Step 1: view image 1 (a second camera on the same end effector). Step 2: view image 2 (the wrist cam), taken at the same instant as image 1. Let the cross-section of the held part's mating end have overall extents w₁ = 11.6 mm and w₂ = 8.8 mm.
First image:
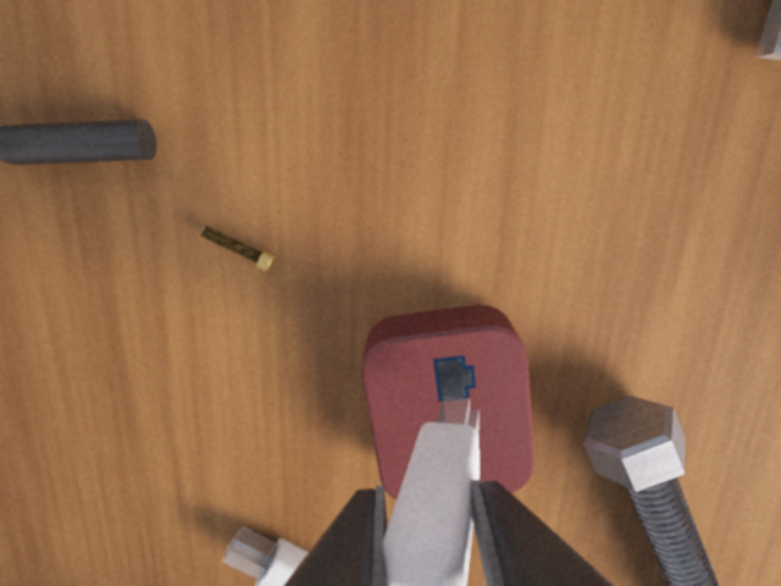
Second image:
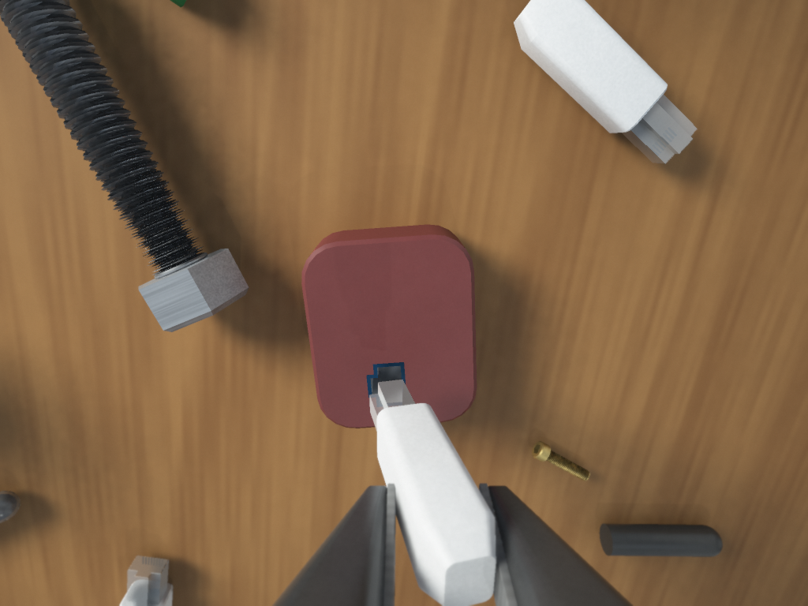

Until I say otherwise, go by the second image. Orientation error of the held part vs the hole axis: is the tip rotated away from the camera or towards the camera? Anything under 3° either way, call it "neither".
neither
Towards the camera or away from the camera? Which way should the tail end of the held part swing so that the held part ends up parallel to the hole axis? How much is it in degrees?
towards, 1.1°
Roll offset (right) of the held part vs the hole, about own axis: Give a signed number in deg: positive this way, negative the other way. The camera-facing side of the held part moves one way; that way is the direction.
3.9
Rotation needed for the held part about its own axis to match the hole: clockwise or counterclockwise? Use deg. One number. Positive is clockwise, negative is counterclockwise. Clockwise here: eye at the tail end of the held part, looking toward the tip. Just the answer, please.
-3.9
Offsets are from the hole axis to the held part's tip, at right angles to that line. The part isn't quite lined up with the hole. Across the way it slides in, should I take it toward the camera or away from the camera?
away
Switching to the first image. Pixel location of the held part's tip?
(457, 416)
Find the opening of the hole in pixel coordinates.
(451, 379)
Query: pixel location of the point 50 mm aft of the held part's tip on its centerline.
(422, 576)
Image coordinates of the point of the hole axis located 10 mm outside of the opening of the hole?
(455, 397)
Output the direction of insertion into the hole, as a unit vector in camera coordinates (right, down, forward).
[0.02, -0.31, 0.95]
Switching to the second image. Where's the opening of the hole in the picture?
(390, 384)
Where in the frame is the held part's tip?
(390, 399)
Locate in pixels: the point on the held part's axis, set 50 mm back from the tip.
(456, 552)
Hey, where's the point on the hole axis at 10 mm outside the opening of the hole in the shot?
(390, 402)
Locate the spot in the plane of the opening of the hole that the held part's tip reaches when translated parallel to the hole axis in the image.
(390, 374)
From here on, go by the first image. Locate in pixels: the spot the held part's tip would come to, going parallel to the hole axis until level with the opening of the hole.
(452, 389)
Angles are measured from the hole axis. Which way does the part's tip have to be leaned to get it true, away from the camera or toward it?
Toward
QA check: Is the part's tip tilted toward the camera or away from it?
The tip is tilted 3.0° away from the camera.
